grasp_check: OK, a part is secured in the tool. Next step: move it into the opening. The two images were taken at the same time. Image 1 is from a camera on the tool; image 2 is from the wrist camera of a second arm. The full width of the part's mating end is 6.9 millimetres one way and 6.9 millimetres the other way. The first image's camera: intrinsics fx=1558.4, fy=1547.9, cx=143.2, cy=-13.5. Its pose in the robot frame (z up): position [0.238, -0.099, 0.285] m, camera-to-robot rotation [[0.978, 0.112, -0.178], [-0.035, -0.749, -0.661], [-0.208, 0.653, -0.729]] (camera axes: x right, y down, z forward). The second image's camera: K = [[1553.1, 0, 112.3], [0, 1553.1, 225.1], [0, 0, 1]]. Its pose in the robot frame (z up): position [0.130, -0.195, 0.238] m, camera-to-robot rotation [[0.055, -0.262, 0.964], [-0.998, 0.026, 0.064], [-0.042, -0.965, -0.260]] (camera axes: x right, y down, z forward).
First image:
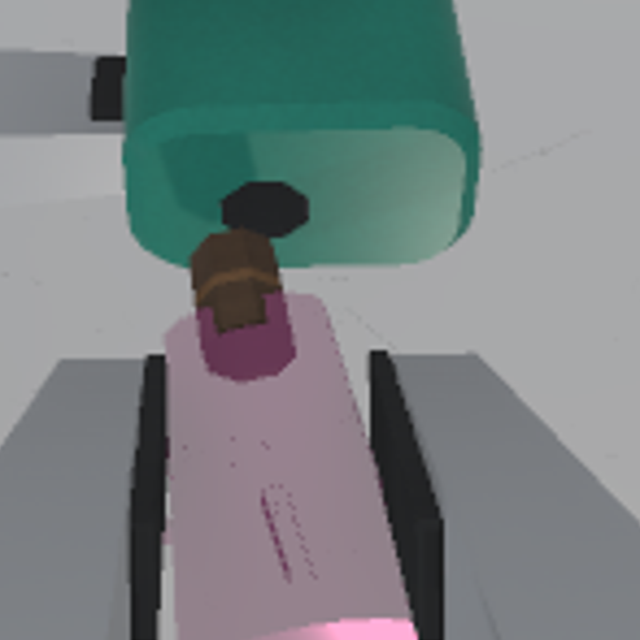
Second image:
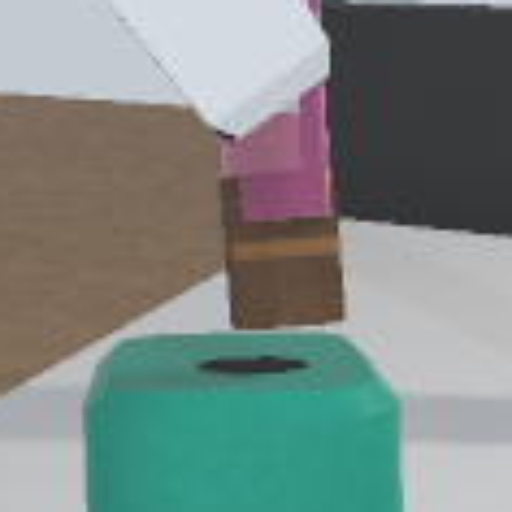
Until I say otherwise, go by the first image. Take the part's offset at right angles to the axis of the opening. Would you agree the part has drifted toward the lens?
No
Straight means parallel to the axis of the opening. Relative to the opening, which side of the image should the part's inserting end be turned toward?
Right
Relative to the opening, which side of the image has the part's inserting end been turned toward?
Left
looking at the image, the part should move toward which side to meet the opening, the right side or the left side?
the right side
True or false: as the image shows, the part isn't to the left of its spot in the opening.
False
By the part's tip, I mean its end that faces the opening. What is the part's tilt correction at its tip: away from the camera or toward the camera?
The tip needs 3° toward the camera.
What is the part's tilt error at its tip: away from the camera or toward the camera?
The tip is off by 3° away from the camera.
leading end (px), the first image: (232, 257)
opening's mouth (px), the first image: (264, 210)
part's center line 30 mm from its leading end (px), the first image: (291, 593)
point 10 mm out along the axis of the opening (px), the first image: (270, 310)
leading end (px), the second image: (288, 325)
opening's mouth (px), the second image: (252, 365)
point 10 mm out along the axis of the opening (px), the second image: (248, 215)
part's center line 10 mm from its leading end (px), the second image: (274, 171)
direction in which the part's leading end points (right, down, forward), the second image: [0.08, 1.00, -0.04]
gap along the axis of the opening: 3.0 mm
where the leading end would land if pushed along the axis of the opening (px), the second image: (289, 371)
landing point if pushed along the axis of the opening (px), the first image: (231, 229)
